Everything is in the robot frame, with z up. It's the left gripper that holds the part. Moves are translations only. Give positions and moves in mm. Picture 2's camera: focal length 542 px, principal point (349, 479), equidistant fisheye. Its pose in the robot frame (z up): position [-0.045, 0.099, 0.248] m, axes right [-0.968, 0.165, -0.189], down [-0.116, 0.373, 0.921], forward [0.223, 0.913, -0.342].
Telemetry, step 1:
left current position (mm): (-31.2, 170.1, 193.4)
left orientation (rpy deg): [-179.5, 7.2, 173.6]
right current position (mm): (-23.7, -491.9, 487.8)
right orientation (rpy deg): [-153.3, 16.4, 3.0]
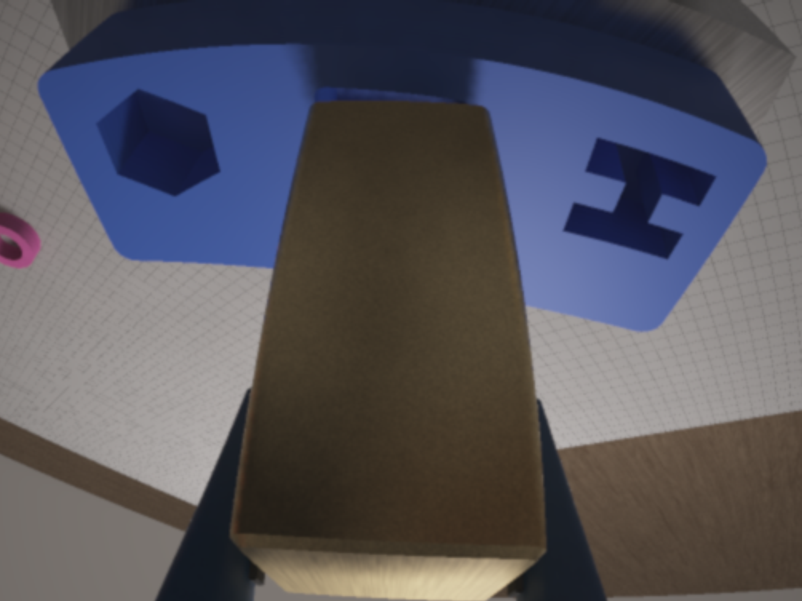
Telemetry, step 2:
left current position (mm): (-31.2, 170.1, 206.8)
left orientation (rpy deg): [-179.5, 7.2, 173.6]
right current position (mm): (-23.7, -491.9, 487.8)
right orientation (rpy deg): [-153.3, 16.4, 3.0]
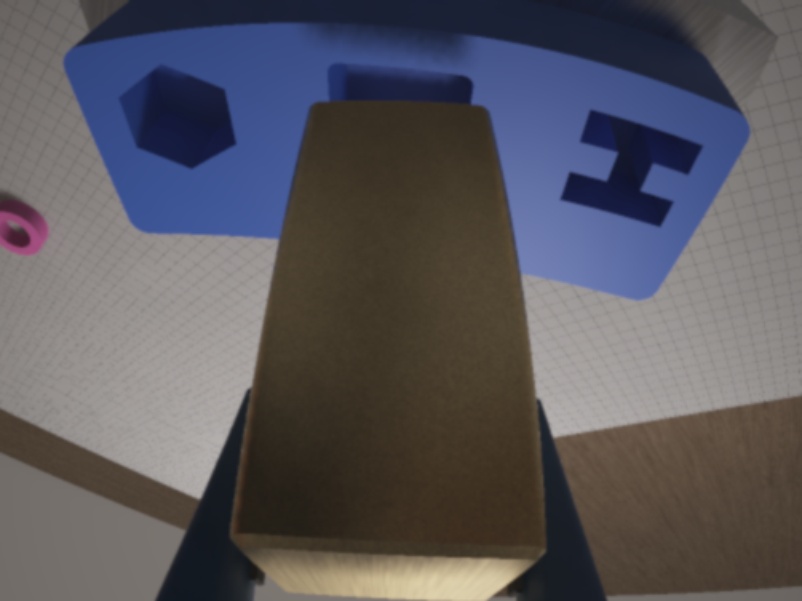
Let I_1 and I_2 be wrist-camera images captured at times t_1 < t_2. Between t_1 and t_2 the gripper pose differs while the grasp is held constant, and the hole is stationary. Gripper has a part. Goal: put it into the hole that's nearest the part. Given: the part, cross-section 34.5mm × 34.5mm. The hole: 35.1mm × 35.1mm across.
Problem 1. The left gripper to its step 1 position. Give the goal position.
(-31.2, 170.1, 193.4)
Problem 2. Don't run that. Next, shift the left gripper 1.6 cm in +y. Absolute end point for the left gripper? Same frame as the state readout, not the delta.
(-31.2, 186.1, 206.8)
